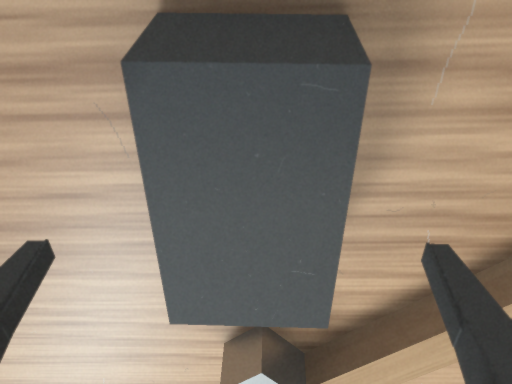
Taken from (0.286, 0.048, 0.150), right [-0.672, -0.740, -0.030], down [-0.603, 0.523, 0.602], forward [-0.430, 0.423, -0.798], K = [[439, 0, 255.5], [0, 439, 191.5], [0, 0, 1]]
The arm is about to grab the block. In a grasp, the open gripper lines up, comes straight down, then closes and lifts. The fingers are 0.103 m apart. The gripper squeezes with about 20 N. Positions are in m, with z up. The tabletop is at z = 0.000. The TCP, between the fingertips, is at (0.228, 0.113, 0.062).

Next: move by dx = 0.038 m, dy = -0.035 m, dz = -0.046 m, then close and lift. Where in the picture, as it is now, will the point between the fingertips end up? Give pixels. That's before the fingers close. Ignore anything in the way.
(241, 9)

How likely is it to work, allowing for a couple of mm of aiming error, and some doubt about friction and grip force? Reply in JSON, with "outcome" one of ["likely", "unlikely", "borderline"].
{"outcome": "unlikely"}

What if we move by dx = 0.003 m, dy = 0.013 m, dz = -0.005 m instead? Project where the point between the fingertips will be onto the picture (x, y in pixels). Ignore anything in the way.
(198, 253)

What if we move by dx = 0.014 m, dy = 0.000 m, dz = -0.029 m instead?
(210, 160)

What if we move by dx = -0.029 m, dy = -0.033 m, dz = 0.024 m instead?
(417, 322)
